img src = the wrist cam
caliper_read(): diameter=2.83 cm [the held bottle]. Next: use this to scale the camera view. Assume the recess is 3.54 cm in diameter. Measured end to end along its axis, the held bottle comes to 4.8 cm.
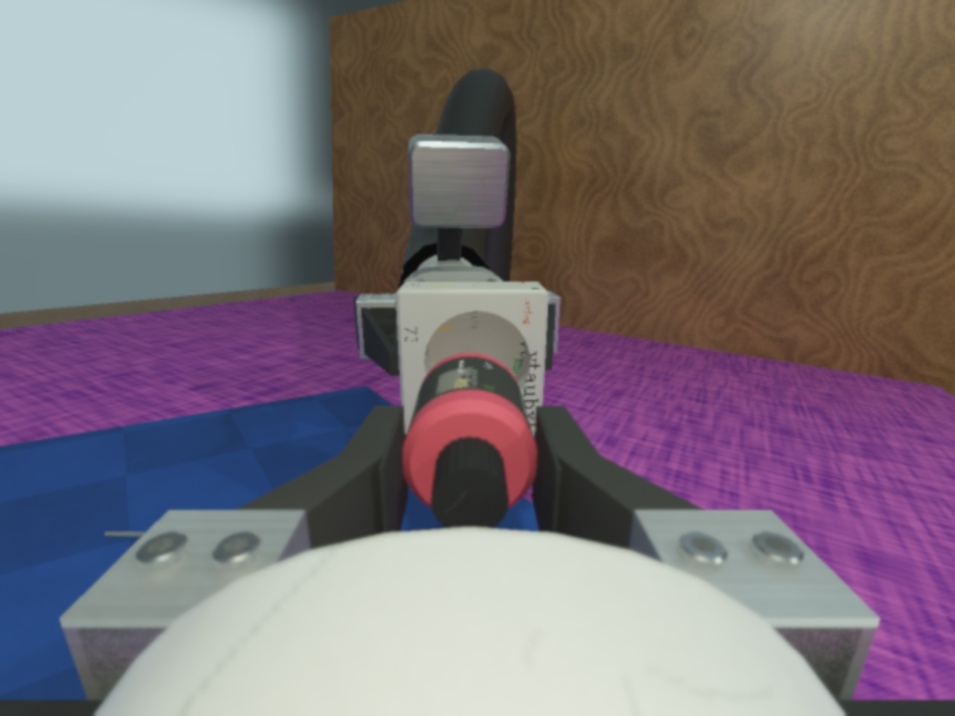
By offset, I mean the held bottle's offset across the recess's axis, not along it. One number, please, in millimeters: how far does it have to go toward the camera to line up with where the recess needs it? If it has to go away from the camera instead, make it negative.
+2 mm
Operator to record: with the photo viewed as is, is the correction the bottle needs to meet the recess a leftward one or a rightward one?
Rightward
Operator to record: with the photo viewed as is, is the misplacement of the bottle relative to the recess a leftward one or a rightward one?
Leftward
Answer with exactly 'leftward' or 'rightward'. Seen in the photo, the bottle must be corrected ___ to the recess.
rightward
